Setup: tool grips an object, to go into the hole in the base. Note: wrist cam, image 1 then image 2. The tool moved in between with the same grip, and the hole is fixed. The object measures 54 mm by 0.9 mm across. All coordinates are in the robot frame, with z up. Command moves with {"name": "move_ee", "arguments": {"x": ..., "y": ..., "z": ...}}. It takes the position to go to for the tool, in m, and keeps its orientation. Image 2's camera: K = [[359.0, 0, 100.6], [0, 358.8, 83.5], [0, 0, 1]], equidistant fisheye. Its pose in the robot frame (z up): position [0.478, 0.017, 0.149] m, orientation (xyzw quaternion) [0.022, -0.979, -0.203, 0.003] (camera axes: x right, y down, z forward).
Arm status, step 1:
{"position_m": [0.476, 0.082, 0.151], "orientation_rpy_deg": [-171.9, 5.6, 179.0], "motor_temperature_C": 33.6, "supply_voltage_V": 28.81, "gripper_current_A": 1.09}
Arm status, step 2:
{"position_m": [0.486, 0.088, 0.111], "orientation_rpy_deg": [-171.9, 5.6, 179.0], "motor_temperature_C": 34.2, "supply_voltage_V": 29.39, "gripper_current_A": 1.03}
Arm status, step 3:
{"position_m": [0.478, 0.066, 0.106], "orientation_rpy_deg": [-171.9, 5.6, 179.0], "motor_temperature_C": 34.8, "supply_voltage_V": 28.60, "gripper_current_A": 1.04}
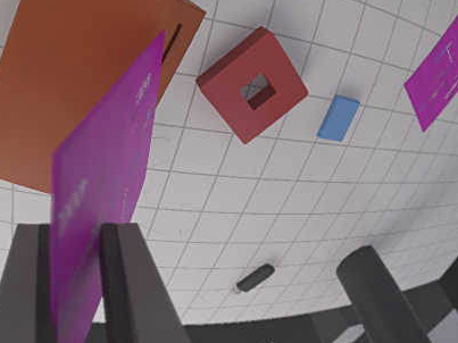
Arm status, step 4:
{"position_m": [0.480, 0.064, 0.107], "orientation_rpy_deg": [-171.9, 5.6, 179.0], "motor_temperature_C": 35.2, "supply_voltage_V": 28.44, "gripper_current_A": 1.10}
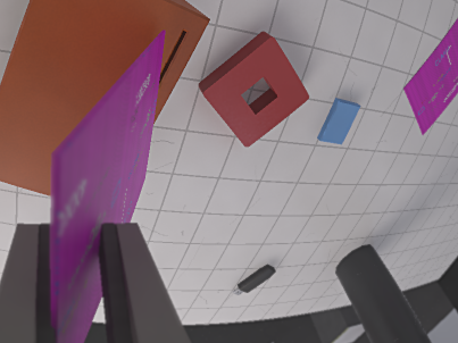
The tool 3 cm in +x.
{"name": "move_ee", "arguments": {"x": 0.510, "y": 0.064, "z": 0.107}}
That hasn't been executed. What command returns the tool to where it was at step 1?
{"name": "move_ee", "arguments": {"x": 0.476, "y": 0.082, "z": 0.151}}
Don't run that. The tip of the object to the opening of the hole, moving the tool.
{"name": "move_ee", "arguments": {"x": 0.481, "y": 0.064, "z": 0.100}}
